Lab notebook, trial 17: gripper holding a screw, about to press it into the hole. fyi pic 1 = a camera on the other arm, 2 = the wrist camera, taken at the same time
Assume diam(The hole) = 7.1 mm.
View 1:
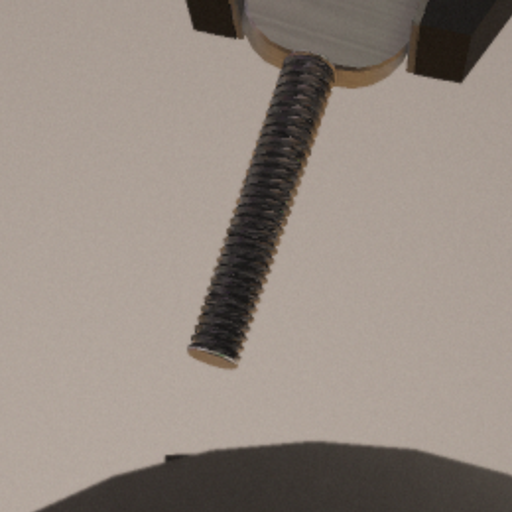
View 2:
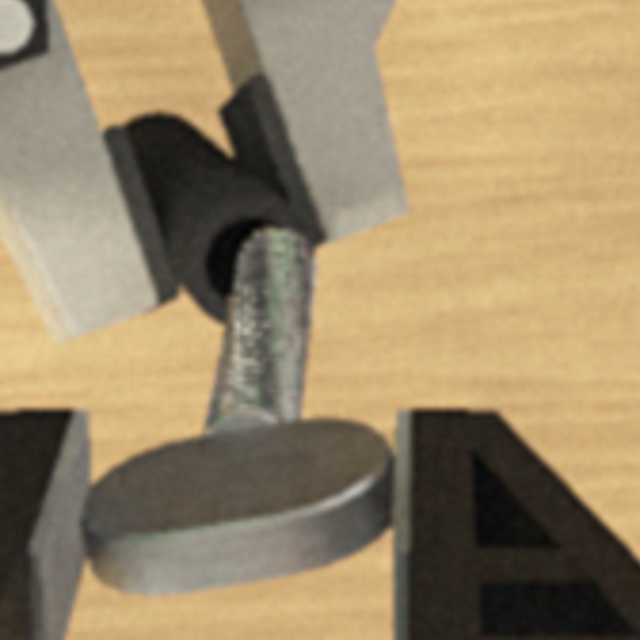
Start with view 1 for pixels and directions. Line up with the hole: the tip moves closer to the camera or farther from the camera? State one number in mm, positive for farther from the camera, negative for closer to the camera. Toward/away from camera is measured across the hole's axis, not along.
+2
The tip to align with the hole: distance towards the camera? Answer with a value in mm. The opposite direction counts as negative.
-2
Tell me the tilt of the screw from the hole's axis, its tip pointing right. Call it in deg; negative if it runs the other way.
-19
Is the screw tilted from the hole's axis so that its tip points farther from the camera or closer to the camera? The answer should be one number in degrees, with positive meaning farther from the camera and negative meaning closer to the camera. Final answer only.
-3
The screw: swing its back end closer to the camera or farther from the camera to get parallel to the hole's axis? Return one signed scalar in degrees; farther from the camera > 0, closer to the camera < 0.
-3
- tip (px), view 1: x=211, y=360
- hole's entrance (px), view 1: x=211, y=455
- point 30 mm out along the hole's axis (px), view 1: x=212, y=172
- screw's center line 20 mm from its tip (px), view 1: x=273, y=177
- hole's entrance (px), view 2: x=251, y=262
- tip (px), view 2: x=278, y=265
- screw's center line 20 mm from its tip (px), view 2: x=260, y=375
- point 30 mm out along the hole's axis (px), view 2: x=359, y=371
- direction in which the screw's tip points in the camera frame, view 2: [0.00, -0.18, 0.98]
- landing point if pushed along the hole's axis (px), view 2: x=246, y=234
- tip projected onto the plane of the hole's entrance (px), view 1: x=211, y=454
